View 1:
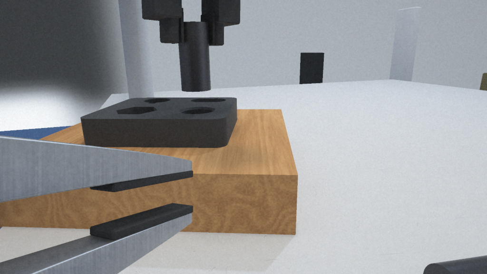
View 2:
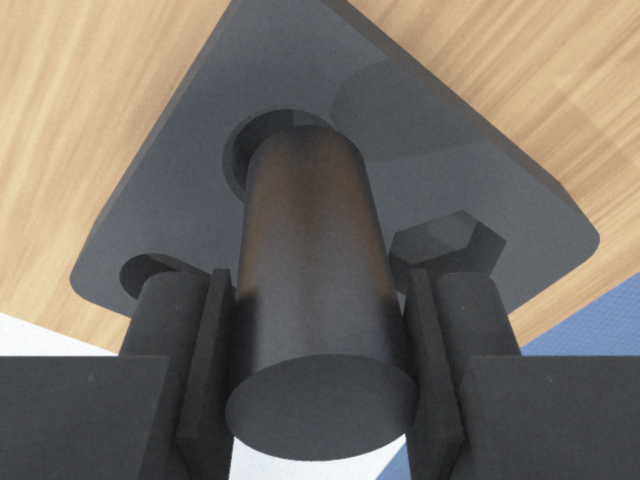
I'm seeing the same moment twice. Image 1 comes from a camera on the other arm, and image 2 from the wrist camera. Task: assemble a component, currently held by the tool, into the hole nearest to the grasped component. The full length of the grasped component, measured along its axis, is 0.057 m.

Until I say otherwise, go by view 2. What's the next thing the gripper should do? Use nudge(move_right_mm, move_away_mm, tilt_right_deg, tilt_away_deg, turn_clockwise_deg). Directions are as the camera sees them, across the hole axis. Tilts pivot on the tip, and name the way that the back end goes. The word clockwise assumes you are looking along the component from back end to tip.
nudge(-4.3, 9.4, 0, 0, 0)
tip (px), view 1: (196, 89)
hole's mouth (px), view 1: (197, 110)
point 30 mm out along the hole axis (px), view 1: (195, 78)
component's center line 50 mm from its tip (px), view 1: (192, 31)
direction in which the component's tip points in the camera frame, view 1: [0.01, 0.96, 0.28]
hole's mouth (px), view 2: (288, 166)
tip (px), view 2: (307, 179)
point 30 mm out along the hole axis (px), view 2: (290, 240)
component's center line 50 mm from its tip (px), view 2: (321, 371)
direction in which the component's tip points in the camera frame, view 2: [-0.06, -0.64, 0.76]
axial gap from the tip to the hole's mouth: 20.7 mm
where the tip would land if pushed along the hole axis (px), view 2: (304, 133)
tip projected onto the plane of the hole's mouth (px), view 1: (197, 112)
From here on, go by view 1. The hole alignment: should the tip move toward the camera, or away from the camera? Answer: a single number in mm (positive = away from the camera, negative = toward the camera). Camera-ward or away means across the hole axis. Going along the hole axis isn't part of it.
10.4
